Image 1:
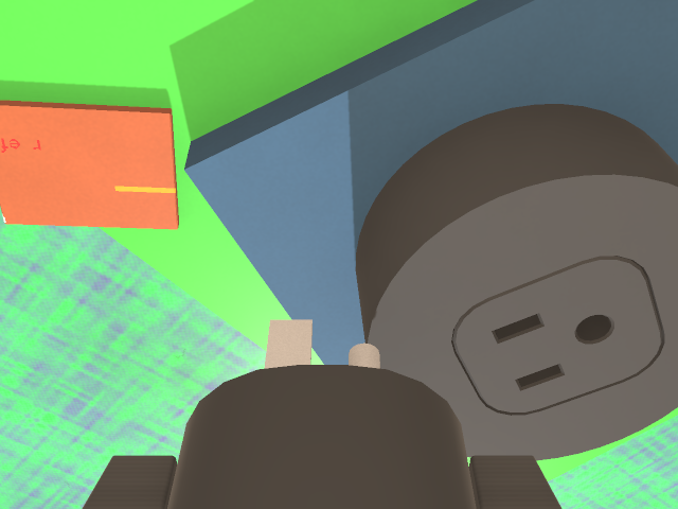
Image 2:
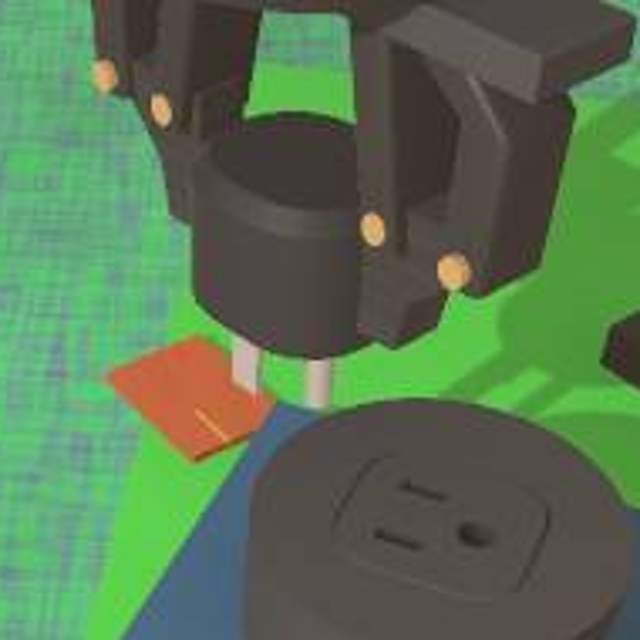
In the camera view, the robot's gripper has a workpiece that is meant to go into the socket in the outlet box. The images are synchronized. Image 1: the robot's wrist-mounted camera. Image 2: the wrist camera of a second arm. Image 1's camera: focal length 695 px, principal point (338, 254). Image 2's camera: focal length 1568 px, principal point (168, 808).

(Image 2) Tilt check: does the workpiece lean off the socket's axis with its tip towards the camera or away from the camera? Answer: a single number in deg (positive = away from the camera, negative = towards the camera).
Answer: -2
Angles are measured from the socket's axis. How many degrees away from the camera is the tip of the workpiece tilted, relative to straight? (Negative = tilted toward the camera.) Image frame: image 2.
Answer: -2°
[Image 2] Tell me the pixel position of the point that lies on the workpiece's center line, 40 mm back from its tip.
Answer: (305, 163)
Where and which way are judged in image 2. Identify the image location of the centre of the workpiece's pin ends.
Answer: (294, 387)
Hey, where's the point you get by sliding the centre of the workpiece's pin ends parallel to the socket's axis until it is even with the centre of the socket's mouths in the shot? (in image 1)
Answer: (325, 341)
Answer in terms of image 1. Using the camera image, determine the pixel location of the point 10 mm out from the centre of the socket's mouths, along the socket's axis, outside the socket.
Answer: (580, 388)
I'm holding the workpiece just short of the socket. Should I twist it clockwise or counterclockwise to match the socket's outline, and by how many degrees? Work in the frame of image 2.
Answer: Counterclockwise, 26 degrees.
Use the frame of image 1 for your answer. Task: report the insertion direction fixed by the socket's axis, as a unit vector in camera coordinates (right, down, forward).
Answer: [-0.06, -0.59, 0.80]
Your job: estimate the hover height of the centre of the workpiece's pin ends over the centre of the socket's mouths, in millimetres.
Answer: 2 mm
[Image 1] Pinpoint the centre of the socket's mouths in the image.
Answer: (559, 342)
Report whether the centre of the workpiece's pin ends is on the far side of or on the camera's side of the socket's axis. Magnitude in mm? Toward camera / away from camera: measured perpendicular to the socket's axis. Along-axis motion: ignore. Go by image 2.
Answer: Far side, 27 mm
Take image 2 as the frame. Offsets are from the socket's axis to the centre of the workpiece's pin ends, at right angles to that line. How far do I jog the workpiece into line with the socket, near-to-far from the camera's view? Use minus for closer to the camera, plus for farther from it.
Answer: -27 mm
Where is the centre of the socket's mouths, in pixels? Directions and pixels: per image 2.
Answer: (442, 522)
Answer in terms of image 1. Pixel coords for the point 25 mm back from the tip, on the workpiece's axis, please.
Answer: (323, 491)
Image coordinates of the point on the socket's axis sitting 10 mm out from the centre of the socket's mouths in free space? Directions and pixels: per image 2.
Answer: (452, 474)
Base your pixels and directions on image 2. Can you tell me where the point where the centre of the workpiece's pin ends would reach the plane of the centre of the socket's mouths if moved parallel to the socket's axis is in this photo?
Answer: (293, 398)
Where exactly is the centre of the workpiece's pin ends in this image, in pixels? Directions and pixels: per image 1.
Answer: (326, 352)
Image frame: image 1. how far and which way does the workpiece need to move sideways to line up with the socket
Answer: 36 mm right
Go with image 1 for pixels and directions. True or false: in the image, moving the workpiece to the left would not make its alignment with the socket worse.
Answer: False
